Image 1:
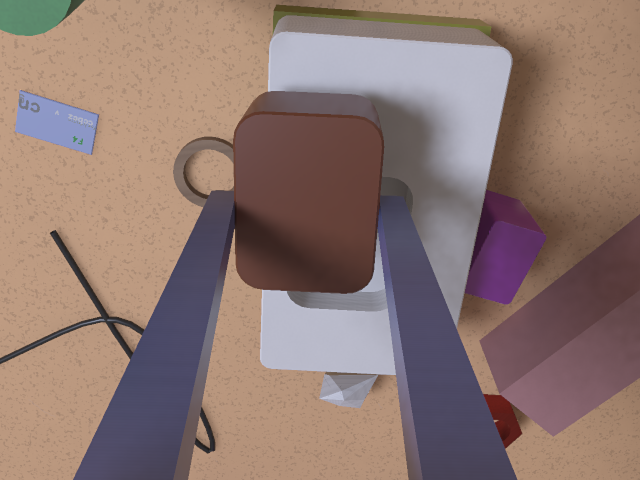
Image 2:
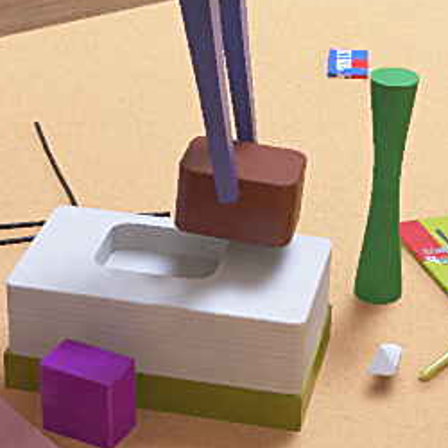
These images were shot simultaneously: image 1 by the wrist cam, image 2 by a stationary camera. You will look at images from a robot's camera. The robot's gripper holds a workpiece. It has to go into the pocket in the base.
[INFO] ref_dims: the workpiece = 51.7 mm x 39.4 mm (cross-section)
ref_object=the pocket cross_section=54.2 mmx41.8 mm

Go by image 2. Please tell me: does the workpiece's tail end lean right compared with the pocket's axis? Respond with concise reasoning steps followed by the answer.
Leading end at x=237, y=221
20 mm back along its center line: x=241, y=180
If it were straight, that would be at x=238, y=180
The difference has a component of 3.4 px right
At about 2.32 px/mm, that's 3.4 / 2.32 = 1.5 mm
Its tail end leans asin(1.5 / 20) = 4° that way, so its leading end points left
=> Yes

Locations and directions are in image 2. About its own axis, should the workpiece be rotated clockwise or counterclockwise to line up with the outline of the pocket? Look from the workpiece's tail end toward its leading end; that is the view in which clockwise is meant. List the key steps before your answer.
Across its leading end, its midline runs from x=181, y=211 to x=294, y=230
Matched to the pocket, that would run from x=181, y=210 to x=293, y=231
So it's rolled about 2° counterclockwise
=> Clockwise

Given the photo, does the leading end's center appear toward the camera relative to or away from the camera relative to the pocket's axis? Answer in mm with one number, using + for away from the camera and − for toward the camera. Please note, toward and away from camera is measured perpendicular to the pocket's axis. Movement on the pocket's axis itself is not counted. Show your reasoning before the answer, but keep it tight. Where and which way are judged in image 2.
Image 2: leading end at x=237, y=221, pocket at x=161, y=249
Image 1: leading end at x=311, y=175, pocket at x=347, y=246
Let g be the gap along the axis, d the offset away from image 2's camera, and s the offset to the right in image 2
s ≈ 32.9 mm
In image 2 it looks 12.6 mm out along the axis: 0.87 g + 0.49 d - 0.01 s = 12.6
In image 1 it looks -9.1 mm across the axis (right is positive): -1.0 d - 0.06 s = -9.1
Solving: g = 10.8 mm, d = 7.1 mm
=> 7.1

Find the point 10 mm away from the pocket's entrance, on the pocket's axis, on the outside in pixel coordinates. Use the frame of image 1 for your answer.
x=348, y=260

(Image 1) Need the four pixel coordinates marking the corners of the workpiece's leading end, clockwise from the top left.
x=250, y=91, x=378, y=97, x=366, y=250, x=251, y=245

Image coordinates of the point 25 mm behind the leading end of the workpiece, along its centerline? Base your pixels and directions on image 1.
x=307, y=202

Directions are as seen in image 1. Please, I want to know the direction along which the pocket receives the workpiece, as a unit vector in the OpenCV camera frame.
[-0.01, -0.46, 0.89]

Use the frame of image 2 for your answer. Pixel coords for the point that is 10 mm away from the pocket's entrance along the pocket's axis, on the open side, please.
x=161, y=229

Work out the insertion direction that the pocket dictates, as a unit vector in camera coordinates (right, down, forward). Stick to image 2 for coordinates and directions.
[-0.02, 0.87, 0.49]

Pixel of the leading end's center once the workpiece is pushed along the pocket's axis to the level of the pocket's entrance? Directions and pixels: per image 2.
x=236, y=243

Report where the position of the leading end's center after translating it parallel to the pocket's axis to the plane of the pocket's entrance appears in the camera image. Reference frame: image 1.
x=311, y=162

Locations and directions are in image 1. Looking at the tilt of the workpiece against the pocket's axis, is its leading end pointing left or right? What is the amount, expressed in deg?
Right, 2 degrees

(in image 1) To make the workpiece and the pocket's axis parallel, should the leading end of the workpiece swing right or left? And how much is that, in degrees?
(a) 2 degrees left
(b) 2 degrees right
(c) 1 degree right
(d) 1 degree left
a

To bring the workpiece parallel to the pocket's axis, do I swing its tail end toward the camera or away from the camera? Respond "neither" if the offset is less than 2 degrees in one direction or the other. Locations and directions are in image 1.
Away

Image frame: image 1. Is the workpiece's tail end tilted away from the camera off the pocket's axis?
No
